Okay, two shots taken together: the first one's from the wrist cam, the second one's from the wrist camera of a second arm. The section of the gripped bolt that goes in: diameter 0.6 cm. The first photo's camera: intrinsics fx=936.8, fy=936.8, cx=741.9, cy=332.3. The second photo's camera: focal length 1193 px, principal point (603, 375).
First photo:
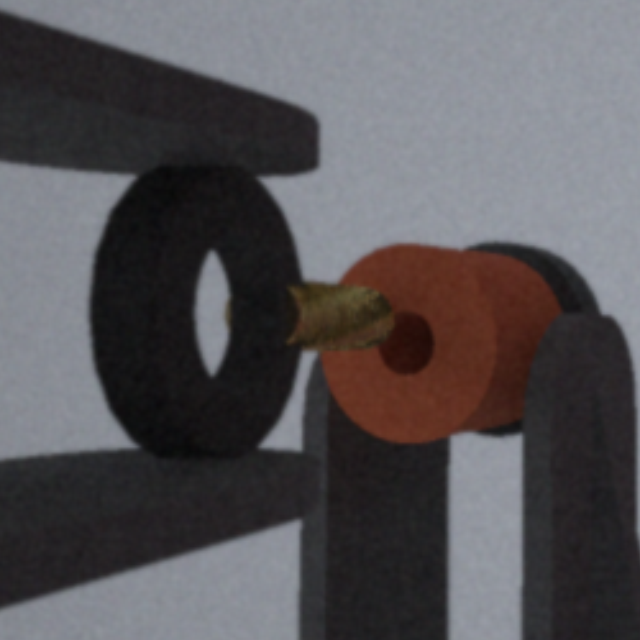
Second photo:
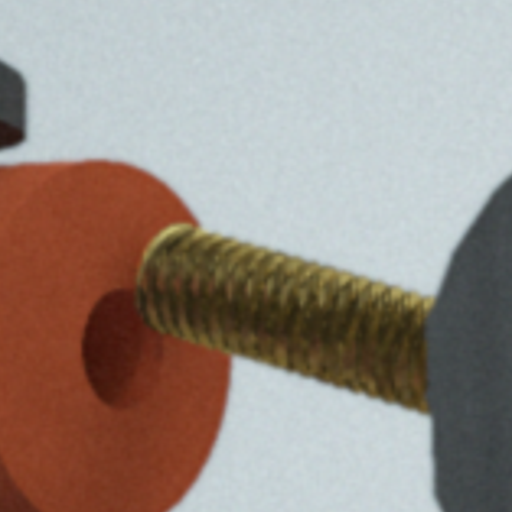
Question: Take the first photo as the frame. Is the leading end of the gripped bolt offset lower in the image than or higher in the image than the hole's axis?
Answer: higher
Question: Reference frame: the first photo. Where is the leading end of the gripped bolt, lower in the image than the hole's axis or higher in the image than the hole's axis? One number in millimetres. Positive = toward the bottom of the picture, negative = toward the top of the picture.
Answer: -2.5
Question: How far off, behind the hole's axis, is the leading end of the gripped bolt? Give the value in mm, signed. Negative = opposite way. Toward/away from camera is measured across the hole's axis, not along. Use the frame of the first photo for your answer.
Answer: 3.8
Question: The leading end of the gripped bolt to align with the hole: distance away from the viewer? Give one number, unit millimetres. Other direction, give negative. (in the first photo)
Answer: -3.8
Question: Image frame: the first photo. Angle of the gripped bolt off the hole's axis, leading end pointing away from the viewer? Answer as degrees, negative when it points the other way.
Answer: 15.6
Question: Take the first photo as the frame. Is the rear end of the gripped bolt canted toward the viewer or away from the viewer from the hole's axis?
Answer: toward
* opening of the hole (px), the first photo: (405, 343)
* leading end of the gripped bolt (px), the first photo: (365, 318)
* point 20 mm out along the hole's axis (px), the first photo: (245, 349)
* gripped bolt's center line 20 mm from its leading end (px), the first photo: (261, 314)
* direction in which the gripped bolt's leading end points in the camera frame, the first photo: [-0.02, 0.00, 1.00]
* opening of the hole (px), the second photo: (124, 349)
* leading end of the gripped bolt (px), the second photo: (168, 276)
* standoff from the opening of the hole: 0.9 mm
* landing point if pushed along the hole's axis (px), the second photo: (153, 276)
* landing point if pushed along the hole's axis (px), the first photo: (370, 318)
